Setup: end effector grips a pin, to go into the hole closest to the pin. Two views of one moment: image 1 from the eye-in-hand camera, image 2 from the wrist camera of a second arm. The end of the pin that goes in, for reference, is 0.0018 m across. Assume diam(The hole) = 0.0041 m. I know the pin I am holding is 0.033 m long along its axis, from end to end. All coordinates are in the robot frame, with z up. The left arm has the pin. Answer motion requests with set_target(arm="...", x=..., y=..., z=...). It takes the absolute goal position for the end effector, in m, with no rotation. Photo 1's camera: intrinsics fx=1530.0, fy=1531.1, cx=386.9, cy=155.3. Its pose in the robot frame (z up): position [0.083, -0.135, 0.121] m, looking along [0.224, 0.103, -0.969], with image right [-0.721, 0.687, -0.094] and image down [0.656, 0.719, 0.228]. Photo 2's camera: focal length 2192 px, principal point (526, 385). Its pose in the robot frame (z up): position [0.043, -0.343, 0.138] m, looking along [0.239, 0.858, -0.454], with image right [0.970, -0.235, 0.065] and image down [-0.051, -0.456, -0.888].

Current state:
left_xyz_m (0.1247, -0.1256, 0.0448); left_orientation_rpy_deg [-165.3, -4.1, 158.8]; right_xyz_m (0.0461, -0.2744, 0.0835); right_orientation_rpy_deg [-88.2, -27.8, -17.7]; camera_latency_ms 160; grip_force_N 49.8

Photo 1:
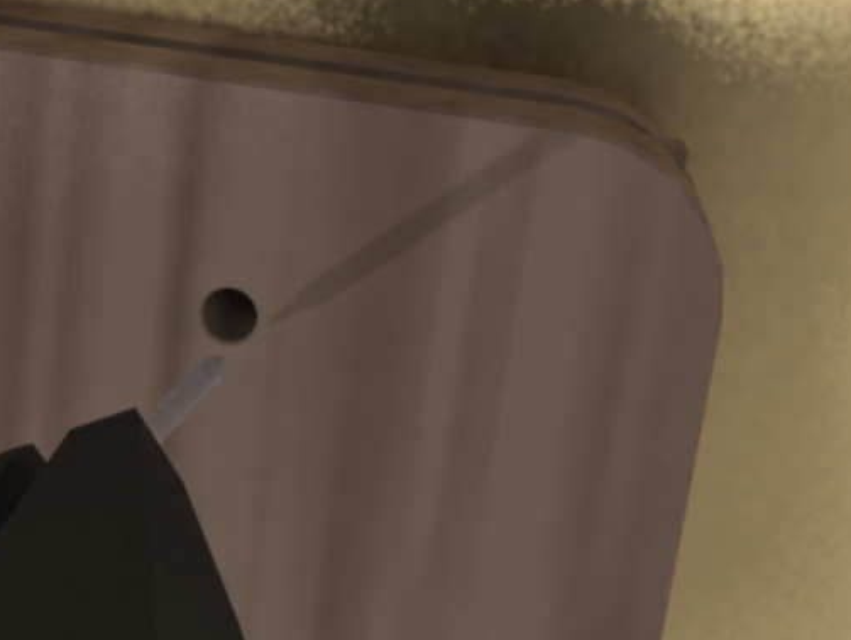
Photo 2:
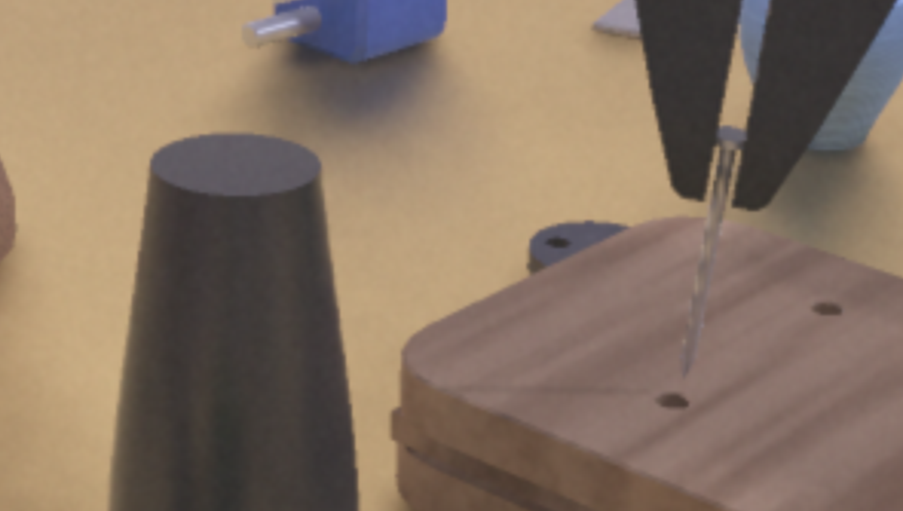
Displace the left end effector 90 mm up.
set_target(arm="left", x=0.1247, y=-0.1256, z=0.1348)
